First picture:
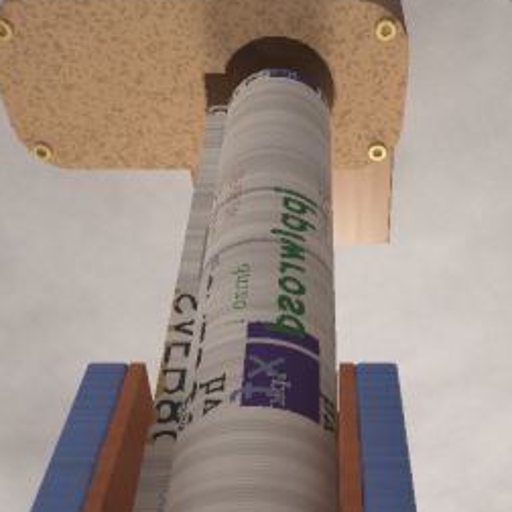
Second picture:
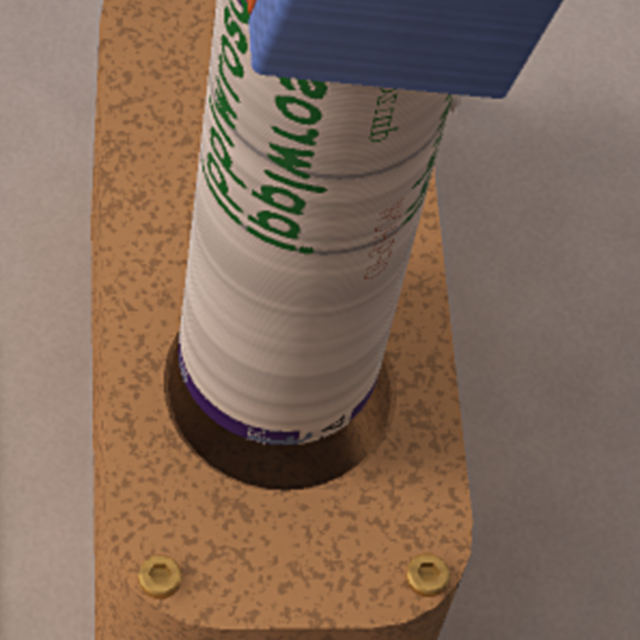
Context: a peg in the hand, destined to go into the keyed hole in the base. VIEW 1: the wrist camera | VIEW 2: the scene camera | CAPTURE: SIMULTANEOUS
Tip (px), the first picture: (279, 118)
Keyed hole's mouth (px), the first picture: (278, 93)
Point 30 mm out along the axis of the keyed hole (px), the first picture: (272, 172)
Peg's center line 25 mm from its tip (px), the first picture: (274, 188)
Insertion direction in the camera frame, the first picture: [0.00, -0.75, 0.66]
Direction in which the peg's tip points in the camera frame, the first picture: [0.00, -0.75, 0.66]
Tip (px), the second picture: (279, 352)
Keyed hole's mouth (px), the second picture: (280, 384)
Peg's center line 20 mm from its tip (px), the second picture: (296, 260)
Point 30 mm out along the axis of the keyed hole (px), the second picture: (306, 248)
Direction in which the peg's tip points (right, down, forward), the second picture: [-0.04, 0.58, 0.81]
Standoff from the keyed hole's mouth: 8.7 mm
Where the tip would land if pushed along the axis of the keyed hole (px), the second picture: (272, 389)
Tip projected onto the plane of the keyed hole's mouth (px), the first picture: (280, 97)
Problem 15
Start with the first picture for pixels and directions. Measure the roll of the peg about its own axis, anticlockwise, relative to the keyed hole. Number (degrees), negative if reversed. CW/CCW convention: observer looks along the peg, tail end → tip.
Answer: 0
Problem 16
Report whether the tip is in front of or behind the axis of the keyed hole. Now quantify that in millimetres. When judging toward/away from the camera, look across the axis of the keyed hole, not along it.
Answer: 0.8 mm behind
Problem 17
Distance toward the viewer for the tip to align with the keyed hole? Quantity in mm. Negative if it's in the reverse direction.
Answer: +0.8
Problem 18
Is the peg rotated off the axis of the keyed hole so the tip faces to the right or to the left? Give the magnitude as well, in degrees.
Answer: 0°
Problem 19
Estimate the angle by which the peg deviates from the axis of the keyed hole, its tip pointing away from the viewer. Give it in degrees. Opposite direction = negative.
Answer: 0
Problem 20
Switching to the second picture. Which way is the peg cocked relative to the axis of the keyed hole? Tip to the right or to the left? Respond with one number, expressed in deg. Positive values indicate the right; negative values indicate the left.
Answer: 0
